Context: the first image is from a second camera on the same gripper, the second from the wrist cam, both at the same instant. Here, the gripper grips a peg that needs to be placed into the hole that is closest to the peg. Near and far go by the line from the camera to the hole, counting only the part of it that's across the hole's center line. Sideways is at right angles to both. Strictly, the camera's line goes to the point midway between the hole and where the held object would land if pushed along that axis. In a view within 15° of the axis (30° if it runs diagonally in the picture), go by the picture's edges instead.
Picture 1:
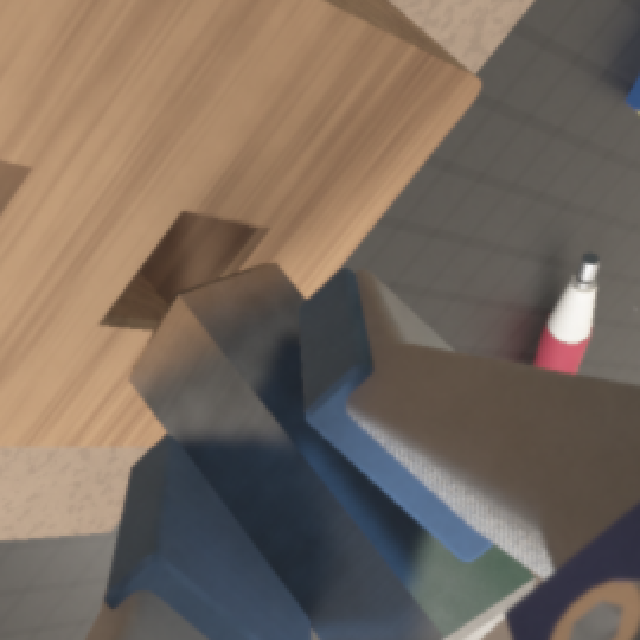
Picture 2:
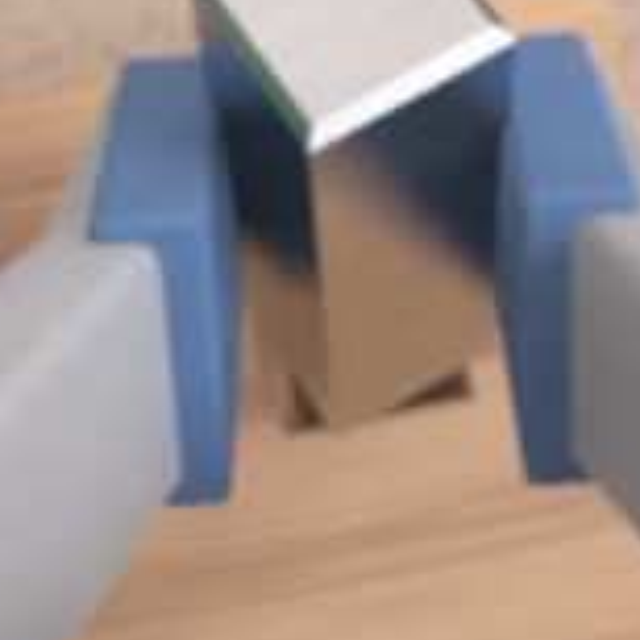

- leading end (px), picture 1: (197, 315)
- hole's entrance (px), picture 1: (186, 275)
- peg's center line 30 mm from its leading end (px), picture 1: (381, 551)
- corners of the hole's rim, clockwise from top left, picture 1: (184, 215), (262, 232), (188, 329), (106, 319)
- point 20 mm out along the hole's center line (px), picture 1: (302, 408)
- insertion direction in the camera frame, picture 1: [-0.57, -0.65, 0.50]
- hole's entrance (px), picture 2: (355, 327)
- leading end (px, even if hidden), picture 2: (368, 326)
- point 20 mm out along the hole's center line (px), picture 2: (324, 233)
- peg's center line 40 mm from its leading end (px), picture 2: (349, 15)
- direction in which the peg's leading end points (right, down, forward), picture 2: [0.10, 0.60, 0.80]
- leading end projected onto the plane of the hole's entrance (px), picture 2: (375, 348)
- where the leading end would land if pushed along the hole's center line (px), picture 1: (168, 281)

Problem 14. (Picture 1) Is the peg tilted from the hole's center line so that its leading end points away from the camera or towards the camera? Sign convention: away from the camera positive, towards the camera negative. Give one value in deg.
-8

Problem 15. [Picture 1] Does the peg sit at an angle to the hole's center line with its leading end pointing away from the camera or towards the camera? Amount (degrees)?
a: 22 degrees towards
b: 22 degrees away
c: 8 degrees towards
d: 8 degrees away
c

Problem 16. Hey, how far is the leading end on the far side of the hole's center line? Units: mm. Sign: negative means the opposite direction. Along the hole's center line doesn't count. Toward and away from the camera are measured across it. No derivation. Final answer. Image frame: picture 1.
-1.4

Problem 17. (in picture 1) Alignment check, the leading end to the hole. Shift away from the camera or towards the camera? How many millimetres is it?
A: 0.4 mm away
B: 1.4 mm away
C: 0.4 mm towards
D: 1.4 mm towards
B

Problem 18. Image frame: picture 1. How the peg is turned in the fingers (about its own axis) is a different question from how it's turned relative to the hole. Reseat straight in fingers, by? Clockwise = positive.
+29°

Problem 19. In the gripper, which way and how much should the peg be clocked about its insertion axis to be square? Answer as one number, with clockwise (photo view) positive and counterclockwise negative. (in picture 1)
29°

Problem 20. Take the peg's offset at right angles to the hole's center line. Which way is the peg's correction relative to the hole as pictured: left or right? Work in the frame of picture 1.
Right

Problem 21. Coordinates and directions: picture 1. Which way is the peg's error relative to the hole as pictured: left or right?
Left

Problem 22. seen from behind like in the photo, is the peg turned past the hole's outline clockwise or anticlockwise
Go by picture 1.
anticlockwise

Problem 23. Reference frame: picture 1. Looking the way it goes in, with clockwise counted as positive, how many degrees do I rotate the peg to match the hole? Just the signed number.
+22

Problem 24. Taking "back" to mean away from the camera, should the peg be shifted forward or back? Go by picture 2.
back

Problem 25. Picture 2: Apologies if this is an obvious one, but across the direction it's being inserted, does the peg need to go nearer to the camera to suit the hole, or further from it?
further
